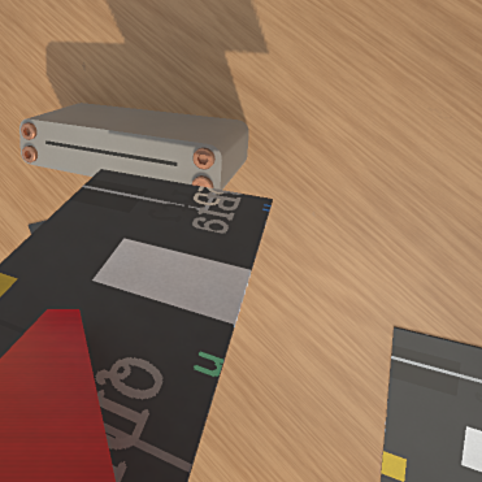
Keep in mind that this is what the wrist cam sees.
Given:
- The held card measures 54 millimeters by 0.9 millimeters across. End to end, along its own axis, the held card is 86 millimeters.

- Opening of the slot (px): (105, 152)
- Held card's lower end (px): (179, 183)
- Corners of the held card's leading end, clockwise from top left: (104, 169), (267, 197), (267, 200), (105, 171)
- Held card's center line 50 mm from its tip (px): (102, 294)
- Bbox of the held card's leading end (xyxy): [104, 169, 267, 200]
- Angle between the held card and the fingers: 29°
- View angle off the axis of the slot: 34°
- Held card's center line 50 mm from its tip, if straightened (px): (94, 260)
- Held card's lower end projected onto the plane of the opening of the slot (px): (192, 171)
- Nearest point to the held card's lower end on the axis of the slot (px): (88, 161)
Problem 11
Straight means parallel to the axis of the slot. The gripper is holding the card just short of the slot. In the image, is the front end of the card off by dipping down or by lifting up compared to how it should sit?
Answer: up
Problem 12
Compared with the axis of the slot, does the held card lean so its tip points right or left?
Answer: Left
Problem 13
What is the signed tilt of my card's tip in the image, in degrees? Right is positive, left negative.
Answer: -2°
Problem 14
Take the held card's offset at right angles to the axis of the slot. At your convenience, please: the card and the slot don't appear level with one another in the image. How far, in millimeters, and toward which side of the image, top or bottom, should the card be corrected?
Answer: Toward the top, 1.6 mm
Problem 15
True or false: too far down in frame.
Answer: True
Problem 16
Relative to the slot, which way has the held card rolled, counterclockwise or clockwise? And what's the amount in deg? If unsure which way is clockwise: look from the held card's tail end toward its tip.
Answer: 0°
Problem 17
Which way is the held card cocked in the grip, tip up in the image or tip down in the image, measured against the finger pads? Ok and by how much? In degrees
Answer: Up, 9°
